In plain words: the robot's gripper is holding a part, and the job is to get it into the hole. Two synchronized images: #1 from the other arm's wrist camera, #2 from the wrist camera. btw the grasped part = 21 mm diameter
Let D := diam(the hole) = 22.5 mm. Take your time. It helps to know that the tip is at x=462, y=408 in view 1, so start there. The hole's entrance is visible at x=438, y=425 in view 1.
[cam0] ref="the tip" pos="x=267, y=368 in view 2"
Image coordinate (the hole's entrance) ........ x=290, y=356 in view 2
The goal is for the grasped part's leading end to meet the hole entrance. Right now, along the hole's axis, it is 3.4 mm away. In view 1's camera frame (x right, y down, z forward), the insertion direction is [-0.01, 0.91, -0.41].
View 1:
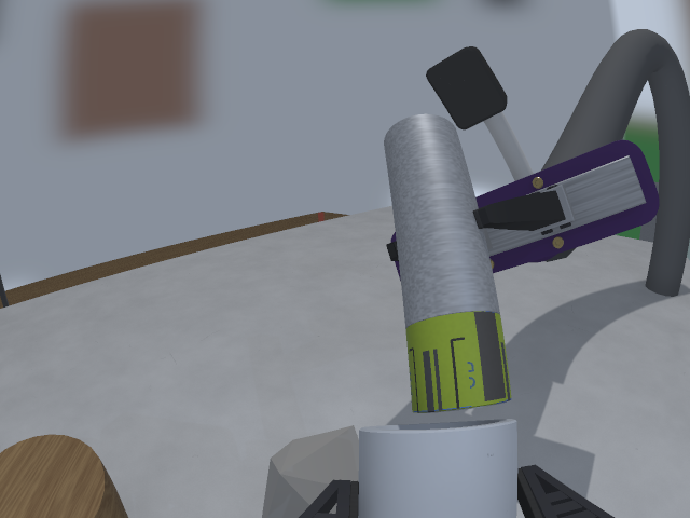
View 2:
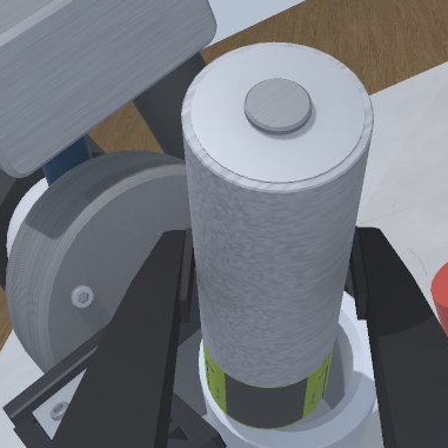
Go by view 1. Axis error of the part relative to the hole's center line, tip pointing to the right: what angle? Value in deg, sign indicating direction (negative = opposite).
3
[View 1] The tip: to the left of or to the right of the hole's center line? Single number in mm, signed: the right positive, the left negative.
5.1
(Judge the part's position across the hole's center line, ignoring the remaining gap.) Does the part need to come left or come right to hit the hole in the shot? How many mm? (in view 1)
Left, 5.1 mm
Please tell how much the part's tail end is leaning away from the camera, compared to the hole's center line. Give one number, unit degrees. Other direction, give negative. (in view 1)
-2
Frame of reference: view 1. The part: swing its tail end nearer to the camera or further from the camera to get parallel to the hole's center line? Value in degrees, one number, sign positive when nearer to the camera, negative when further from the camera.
-2
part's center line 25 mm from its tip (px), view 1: x=449, y=294
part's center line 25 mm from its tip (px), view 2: x=269, y=300
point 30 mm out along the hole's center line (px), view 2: x=292, y=284
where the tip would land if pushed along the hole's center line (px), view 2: x=267, y=374
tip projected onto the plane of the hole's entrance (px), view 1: x=462, y=423
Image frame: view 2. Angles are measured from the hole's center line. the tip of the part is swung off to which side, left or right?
left
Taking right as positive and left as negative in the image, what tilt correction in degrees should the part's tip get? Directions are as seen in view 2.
2°
